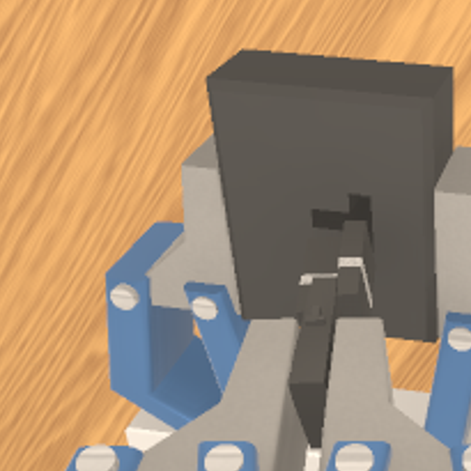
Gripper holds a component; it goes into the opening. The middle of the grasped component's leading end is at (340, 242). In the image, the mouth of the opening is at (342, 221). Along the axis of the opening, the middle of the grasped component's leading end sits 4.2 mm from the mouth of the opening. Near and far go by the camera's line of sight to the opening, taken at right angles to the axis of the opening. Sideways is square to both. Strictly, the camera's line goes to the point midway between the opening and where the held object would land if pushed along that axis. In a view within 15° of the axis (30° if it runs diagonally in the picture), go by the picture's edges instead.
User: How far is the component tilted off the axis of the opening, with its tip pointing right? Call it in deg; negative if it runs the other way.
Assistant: -18
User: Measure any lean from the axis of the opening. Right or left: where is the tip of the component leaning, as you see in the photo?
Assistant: left
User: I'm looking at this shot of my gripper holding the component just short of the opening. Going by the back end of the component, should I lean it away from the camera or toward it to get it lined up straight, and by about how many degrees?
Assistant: Toward the camera, 9°
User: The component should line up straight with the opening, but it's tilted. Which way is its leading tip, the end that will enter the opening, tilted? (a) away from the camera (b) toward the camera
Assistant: b
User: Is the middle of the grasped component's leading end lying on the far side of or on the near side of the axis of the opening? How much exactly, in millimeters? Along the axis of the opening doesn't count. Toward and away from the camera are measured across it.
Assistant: Far side, 0.8 mm
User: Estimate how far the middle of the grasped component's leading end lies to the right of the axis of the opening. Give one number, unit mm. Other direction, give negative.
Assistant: 1.6
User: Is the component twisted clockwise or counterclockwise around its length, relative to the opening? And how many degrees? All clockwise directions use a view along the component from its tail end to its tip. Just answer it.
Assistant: Counterclockwise, 3°
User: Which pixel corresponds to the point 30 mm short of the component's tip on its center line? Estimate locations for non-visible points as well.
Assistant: (319, 396)
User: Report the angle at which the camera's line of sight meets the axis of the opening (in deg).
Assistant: 32°
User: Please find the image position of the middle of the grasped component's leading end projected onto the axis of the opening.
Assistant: (333, 233)
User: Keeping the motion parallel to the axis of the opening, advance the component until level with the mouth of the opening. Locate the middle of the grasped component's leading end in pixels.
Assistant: (348, 230)
